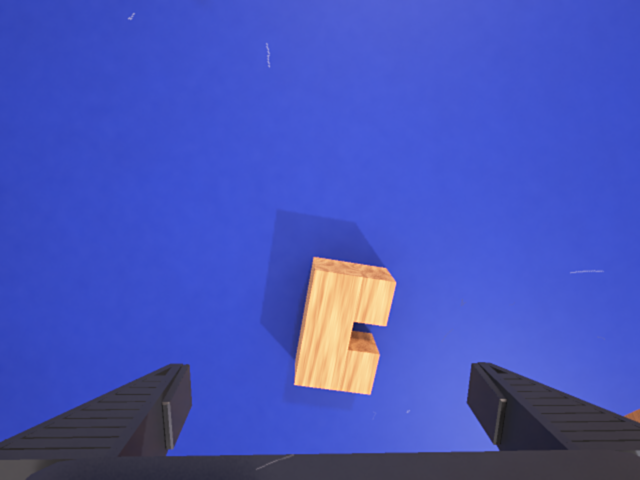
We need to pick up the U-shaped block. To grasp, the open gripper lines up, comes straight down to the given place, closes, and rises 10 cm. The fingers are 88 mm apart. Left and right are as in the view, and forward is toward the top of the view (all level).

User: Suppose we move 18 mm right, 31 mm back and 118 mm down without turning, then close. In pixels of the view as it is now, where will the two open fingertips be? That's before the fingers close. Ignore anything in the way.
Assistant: (276, 316) and (414, 316)

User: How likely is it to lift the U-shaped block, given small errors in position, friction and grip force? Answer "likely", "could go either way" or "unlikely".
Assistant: likely

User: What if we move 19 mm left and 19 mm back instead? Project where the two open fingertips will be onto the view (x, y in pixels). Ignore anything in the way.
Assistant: (137, 439) and (407, 435)

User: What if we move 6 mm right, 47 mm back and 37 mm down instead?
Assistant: (236, 429) and (437, 427)
